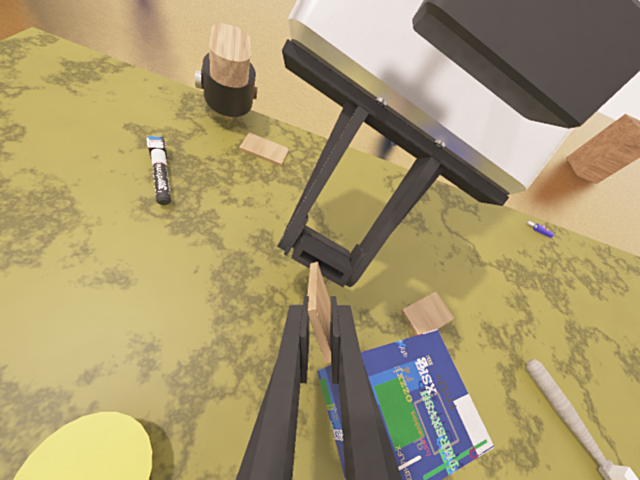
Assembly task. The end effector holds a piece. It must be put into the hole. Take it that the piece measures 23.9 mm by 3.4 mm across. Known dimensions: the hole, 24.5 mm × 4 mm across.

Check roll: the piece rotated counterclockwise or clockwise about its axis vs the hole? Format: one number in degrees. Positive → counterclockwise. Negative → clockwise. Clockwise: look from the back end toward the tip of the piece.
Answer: -42

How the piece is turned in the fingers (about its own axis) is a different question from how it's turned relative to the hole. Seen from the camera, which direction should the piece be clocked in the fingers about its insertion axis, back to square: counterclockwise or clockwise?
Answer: clockwise

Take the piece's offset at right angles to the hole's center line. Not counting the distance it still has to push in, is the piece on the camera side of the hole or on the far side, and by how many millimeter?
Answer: On the far side, 8 mm.

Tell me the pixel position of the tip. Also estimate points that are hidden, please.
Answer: (320,284)

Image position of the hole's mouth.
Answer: (322,265)

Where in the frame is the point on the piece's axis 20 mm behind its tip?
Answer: (320,306)

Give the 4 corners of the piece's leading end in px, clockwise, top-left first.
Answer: (310,263), (317,261), (330,303), (324,305)

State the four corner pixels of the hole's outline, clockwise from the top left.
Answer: (303,249), (344,273), (340,279), (299,256)

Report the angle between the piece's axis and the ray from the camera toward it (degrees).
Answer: 28°

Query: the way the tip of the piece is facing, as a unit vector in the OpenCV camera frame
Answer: [0.00, -0.32, 0.95]

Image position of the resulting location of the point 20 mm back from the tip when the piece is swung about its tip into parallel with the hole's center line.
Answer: (320,306)

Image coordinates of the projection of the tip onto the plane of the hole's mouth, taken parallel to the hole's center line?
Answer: (320,279)

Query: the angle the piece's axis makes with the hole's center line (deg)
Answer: 0°
